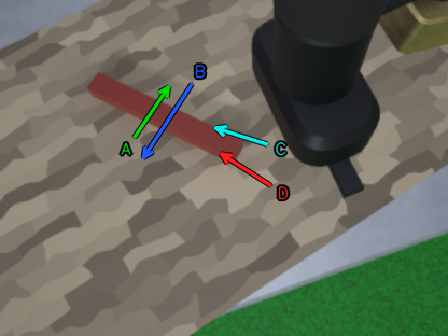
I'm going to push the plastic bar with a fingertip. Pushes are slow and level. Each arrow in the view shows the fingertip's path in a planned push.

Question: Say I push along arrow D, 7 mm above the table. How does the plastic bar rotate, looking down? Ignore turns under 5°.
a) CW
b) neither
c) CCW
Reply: b
